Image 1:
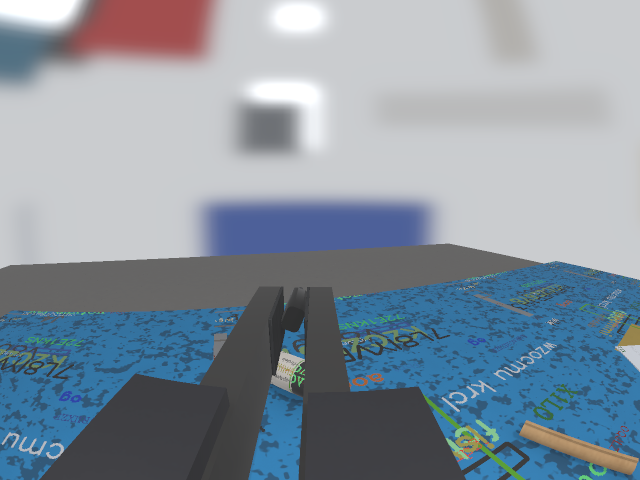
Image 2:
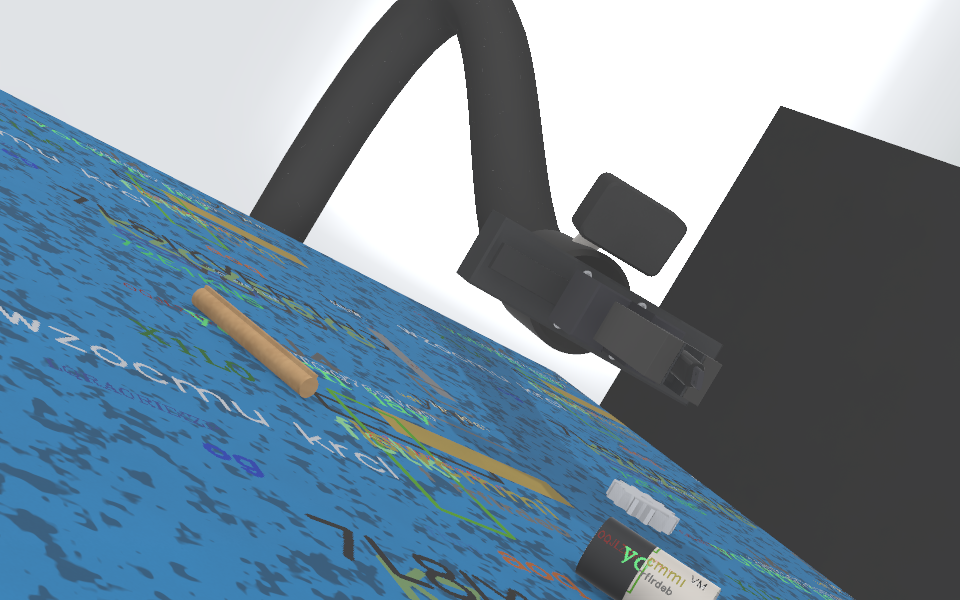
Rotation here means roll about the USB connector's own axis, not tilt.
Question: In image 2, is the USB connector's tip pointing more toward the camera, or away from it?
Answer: toward
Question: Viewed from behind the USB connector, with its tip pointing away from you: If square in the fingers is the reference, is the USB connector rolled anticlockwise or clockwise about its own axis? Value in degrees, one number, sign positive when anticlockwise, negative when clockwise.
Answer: -22
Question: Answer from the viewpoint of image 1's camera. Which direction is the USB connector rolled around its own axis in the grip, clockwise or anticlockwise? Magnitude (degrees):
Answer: clockwise, 22°
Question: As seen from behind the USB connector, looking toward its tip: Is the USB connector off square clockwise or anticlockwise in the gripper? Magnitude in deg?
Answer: clockwise, 22°
